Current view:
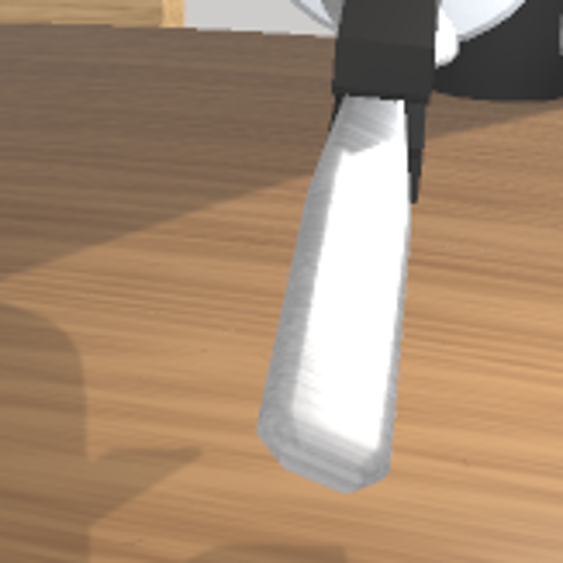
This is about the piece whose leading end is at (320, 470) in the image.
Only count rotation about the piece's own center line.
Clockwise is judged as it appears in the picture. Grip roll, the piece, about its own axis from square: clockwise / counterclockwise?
Clockwise
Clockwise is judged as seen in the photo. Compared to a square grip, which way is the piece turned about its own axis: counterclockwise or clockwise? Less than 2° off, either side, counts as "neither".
Clockwise
